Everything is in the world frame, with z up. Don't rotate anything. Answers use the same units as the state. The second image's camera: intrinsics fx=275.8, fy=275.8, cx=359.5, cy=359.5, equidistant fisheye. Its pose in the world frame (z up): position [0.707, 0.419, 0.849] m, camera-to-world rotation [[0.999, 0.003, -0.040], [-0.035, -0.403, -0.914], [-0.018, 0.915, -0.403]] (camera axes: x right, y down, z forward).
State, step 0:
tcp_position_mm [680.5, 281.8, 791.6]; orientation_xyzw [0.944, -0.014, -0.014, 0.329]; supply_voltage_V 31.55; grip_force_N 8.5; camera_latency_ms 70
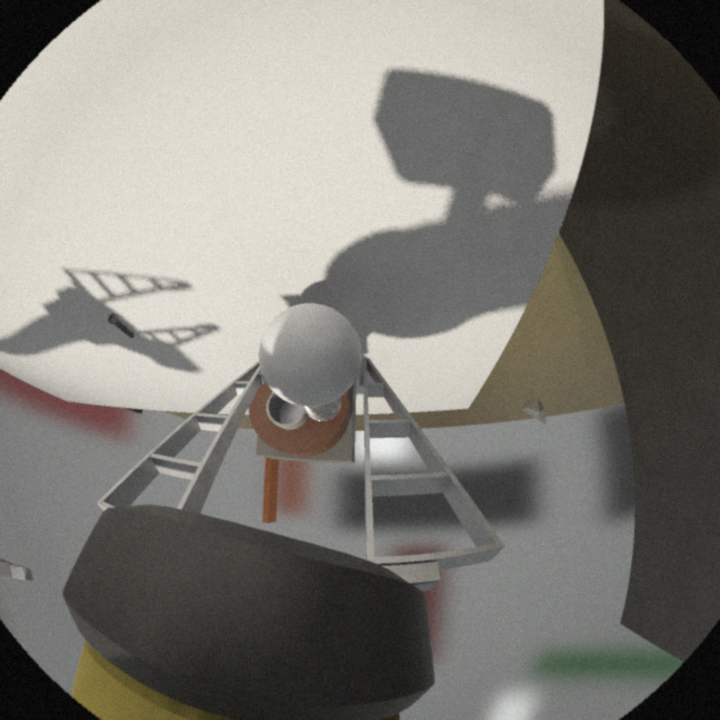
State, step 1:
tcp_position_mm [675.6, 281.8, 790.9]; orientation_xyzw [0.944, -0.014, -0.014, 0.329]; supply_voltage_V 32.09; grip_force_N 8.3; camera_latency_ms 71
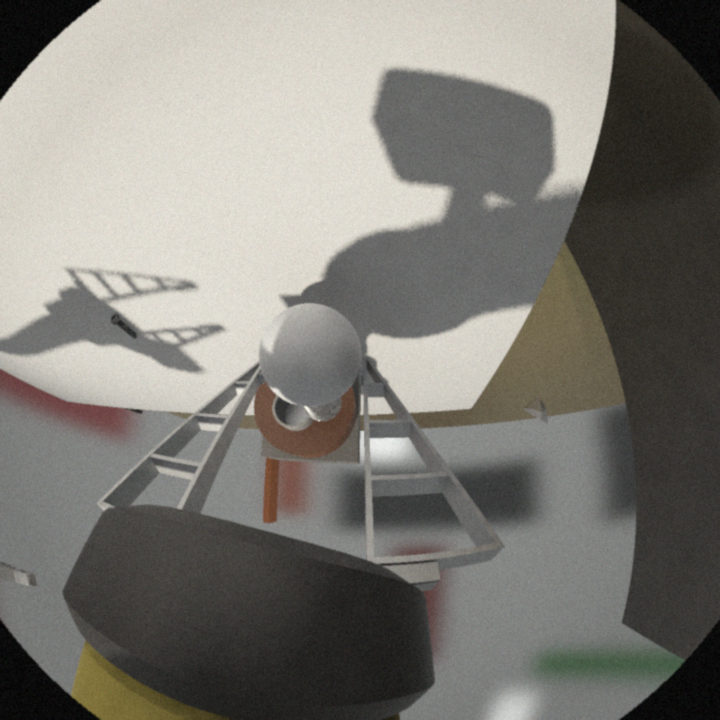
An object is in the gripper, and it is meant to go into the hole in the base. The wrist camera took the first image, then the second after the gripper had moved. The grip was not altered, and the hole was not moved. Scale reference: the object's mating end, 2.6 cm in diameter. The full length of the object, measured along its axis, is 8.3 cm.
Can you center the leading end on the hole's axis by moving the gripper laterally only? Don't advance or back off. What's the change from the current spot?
[-22.5, 0.0, 1.4]

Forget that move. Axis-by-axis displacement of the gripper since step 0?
[-4.9, 0.0, -0.7]

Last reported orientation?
[0.944, -0.014, -0.014, 0.329]
